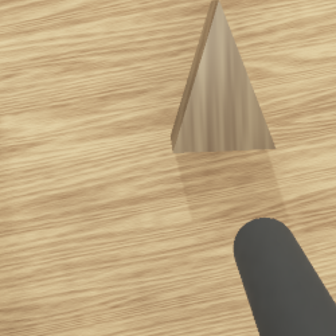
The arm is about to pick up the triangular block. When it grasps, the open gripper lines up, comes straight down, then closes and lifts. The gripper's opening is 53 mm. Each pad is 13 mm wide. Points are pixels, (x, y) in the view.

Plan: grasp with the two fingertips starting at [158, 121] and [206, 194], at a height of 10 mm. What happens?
A finger catches its edge, and pushes it aside.
